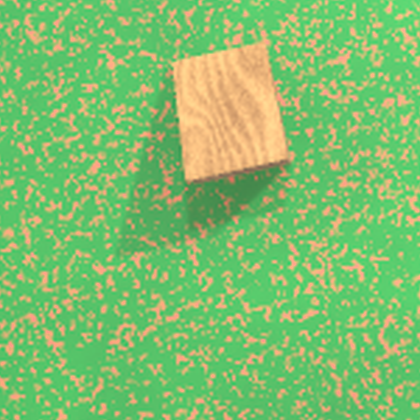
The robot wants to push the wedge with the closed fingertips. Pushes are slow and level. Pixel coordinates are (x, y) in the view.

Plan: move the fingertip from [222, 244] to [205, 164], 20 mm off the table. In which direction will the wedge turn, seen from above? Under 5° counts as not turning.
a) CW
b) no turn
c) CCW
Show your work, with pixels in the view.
In the view, it goes mostly up.
The center of mass is at [232, 126]. Projected to the push's height, it's at [228, 122].
The push's line passes left of the center of mass.
Pushing up, left of the center of mass, turns it clockwise.
Answer: a
